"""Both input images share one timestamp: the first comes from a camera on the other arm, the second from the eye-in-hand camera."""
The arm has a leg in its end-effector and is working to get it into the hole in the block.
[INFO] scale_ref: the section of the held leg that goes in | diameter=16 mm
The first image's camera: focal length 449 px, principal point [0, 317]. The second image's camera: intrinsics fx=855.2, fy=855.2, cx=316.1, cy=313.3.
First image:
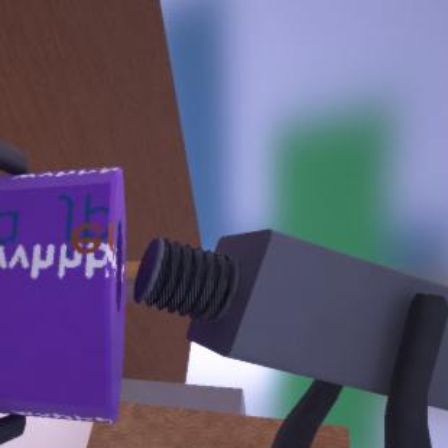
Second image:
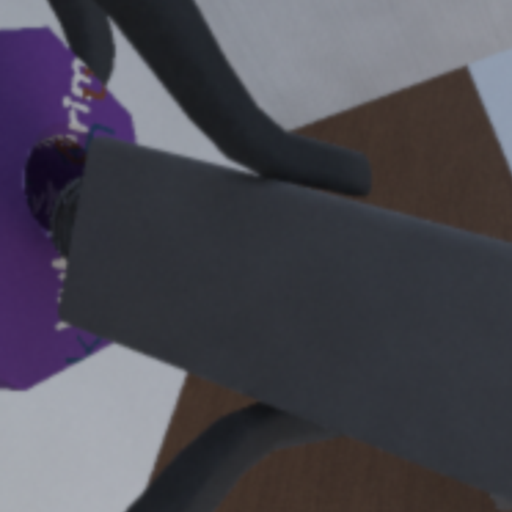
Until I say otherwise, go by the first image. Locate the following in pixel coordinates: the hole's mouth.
[119, 267]
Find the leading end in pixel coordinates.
[145, 269]
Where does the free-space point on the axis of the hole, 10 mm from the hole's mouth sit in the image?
[168, 266]
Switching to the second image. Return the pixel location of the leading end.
[92, 221]
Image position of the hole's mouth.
[71, 186]
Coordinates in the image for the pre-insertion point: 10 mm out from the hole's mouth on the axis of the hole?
[118, 183]
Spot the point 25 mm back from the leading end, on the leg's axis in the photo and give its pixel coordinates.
[181, 250]
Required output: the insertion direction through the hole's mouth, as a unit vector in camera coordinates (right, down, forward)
[-0.88, -0.02, 0.47]
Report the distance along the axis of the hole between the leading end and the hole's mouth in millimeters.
5 mm
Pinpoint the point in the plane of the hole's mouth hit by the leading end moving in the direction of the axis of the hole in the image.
[68, 222]
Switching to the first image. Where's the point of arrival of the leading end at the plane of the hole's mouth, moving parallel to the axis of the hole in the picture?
[120, 269]
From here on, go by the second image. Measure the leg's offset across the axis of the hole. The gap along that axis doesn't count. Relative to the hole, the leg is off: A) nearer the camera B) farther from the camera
A
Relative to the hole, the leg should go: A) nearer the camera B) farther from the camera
B
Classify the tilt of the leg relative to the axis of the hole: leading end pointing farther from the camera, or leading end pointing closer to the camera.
farther
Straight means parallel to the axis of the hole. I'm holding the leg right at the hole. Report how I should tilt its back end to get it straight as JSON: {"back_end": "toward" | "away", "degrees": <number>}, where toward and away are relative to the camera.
{"back_end": "away", "degrees": 18}
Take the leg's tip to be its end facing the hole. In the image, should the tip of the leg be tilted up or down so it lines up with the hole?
down
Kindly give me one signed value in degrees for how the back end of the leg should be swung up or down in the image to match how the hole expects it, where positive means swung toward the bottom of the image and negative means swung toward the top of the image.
-10°
